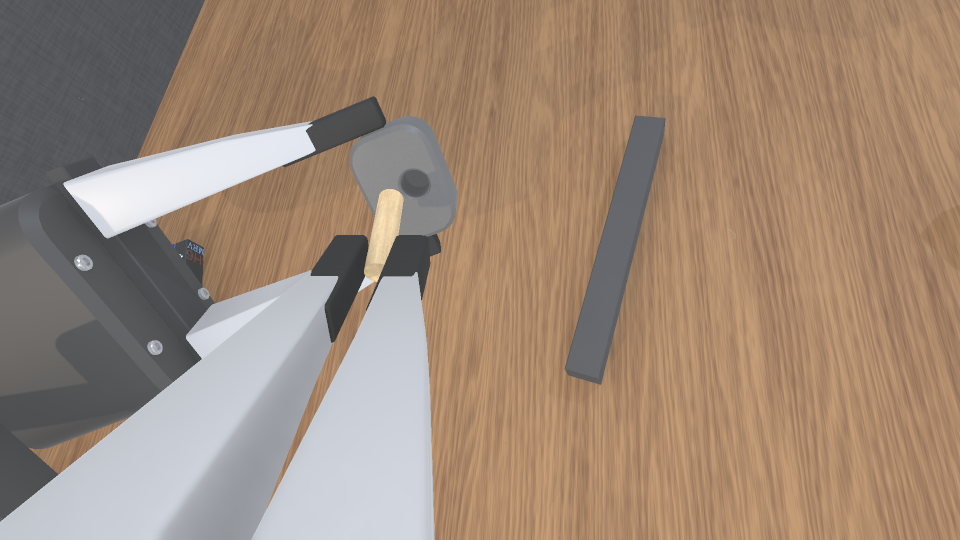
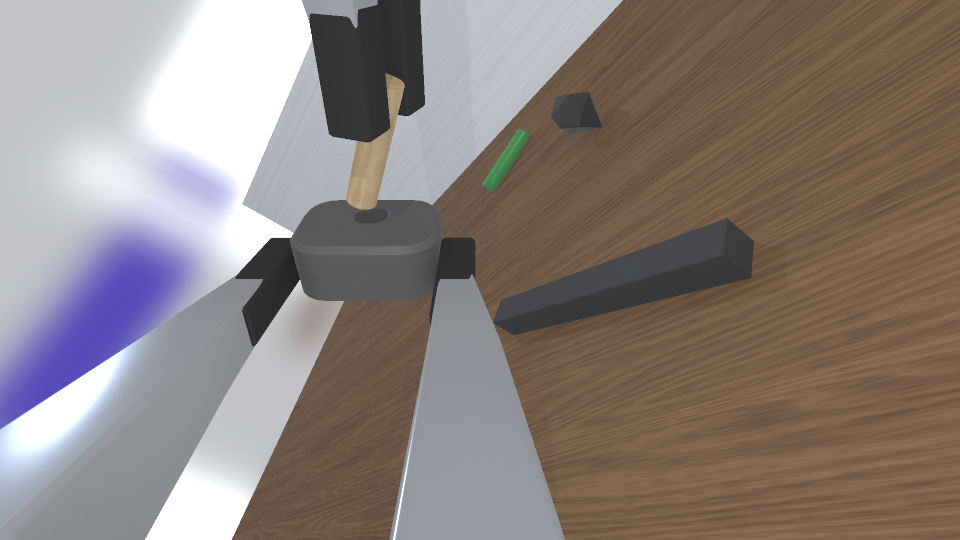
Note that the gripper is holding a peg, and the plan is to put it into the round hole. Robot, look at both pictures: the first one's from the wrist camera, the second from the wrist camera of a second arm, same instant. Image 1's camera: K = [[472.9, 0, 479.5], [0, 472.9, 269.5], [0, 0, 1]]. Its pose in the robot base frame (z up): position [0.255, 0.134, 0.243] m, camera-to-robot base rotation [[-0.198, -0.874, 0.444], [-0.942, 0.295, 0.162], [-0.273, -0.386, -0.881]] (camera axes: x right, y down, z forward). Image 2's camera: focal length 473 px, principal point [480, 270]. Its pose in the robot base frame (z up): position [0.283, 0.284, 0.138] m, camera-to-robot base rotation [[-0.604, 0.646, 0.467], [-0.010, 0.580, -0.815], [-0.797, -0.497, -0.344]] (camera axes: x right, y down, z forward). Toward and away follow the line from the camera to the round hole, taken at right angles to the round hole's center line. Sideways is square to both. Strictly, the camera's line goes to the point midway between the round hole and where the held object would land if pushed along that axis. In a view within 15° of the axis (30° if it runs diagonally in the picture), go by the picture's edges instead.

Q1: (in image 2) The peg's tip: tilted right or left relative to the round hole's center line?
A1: Left
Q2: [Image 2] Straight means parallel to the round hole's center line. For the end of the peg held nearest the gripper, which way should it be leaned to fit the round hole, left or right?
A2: left
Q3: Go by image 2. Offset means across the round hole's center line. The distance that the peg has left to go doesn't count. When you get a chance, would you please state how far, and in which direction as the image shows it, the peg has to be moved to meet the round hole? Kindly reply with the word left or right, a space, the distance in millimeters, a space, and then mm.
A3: right 1.9 mm
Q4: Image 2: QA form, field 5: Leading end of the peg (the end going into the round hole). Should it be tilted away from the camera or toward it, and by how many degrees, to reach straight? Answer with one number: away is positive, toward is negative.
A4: -11°
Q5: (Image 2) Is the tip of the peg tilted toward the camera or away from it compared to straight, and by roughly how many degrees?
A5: Away from the camera, 11°
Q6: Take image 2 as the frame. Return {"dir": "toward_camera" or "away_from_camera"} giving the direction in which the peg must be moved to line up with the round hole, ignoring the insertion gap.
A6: {"dir": "away_from_camera"}
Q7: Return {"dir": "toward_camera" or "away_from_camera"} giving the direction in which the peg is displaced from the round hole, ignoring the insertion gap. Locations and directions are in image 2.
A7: {"dir": "toward_camera"}
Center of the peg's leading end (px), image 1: [391, 198]
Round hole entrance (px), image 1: [414, 184]
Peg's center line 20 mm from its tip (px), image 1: [383, 243]
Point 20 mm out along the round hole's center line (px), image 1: [405, 205]
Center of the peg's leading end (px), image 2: [361, 200]
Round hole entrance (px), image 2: [371, 213]
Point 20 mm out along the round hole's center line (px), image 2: [360, 142]
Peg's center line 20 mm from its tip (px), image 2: [376, 128]
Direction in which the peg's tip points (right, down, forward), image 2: [-0.33, 0.71, 0.62]
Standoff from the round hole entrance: 7.5 mm
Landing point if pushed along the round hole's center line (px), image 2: [365, 226]
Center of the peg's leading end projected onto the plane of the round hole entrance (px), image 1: [395, 191]
